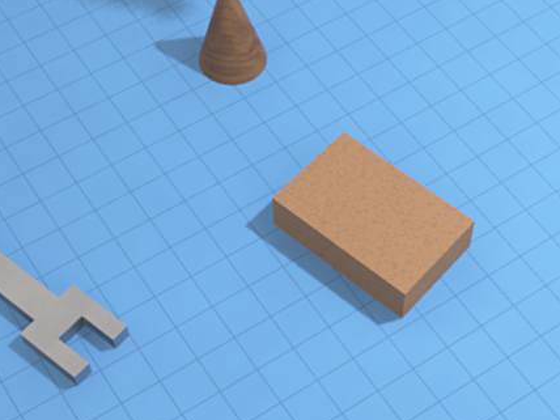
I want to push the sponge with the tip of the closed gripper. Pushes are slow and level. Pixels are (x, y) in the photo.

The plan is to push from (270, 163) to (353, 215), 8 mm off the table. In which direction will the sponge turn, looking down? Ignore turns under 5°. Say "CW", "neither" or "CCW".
neither

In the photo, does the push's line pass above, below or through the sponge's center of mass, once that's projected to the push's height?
Through it

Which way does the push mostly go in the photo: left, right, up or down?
right
